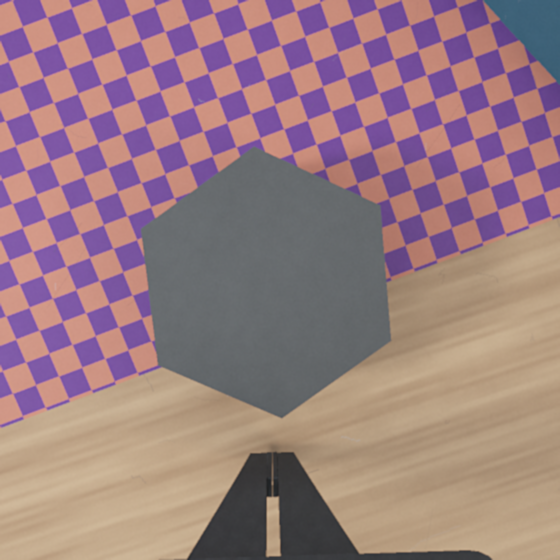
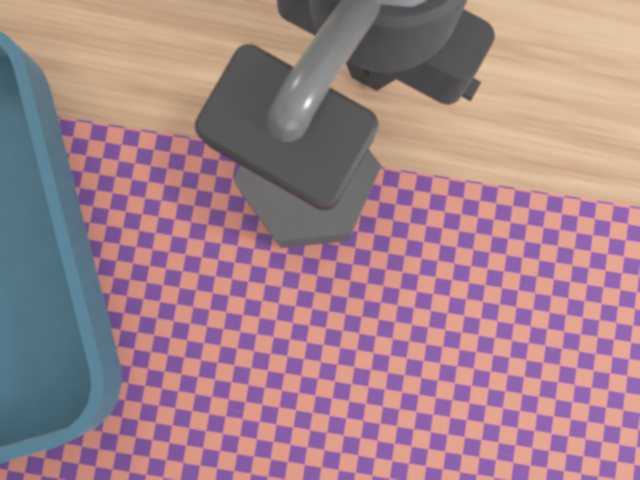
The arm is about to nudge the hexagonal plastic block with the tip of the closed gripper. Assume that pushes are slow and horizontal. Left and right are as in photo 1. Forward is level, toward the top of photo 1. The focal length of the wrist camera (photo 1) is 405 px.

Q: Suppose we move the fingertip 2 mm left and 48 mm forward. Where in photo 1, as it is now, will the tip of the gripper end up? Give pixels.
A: [265, 336]

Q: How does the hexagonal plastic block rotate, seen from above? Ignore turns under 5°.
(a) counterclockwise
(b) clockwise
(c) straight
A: c
